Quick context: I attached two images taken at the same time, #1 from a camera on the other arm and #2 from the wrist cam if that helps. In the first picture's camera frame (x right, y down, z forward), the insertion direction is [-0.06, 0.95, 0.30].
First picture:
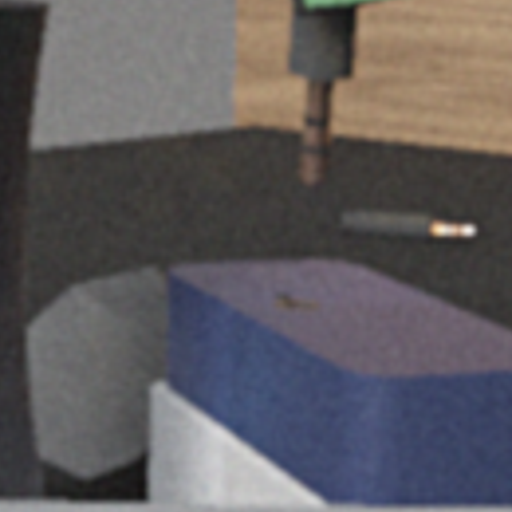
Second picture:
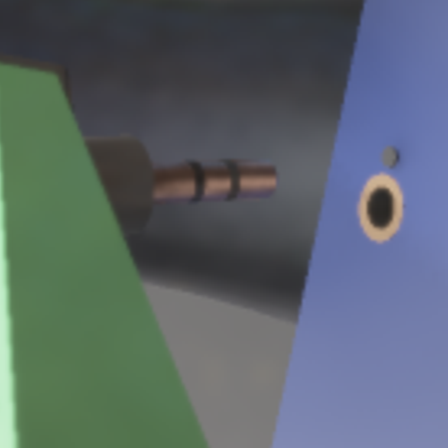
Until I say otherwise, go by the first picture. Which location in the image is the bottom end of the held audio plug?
(313, 183)

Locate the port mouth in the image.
(297, 305)

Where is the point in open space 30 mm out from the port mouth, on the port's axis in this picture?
(305, 64)

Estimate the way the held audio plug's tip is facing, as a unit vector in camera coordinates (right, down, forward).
[-0.10, 0.90, 0.42]

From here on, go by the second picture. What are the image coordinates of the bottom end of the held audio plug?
(270, 178)

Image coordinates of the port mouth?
(381, 207)

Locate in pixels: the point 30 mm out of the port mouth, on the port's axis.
(107, 179)

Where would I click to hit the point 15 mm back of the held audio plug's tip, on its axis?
(120, 185)

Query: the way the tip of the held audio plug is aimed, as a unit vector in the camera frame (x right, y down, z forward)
[0.89, 0.02, 0.45]

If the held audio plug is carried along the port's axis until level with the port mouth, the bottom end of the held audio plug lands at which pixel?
(402, 192)

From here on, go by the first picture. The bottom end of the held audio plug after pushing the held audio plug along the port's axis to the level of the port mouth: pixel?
(308, 301)

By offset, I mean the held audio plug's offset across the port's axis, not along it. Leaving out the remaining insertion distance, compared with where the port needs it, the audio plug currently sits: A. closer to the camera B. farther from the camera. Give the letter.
B

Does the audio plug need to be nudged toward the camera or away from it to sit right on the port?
Toward it

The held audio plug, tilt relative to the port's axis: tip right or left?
Left

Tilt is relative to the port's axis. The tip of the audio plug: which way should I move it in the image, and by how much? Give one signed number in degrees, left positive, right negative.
-2°

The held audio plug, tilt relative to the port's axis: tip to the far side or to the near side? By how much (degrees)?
Far side, 8 degrees
